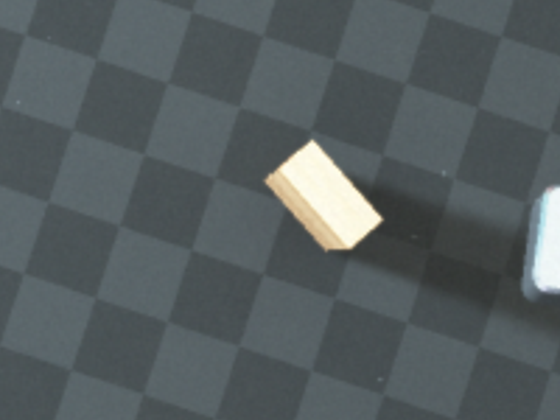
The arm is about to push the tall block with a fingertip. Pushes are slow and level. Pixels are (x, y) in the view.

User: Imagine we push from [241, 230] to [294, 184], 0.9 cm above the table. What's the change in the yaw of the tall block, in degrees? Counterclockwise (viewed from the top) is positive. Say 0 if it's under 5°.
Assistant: -24
